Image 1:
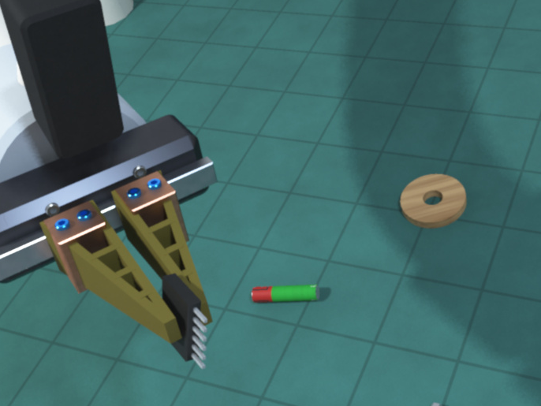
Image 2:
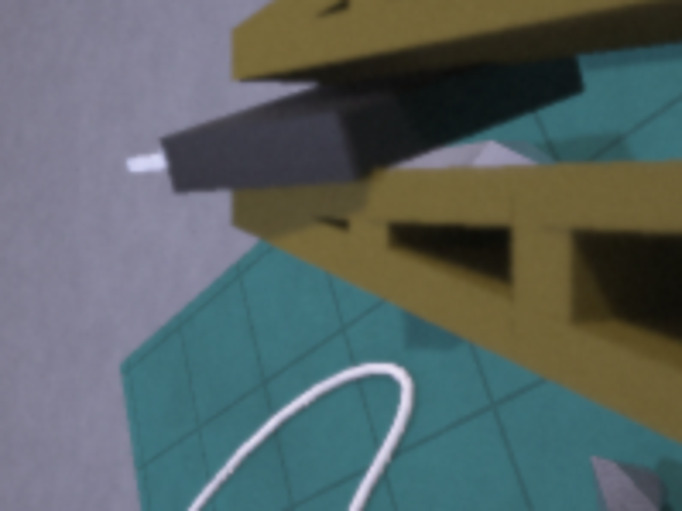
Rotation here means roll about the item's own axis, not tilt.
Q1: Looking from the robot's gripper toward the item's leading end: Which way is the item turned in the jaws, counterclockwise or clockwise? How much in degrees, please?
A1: 17° counterclockwise
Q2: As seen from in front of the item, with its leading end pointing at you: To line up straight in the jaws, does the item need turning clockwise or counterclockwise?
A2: counterclockwise
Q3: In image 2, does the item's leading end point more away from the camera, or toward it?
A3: away
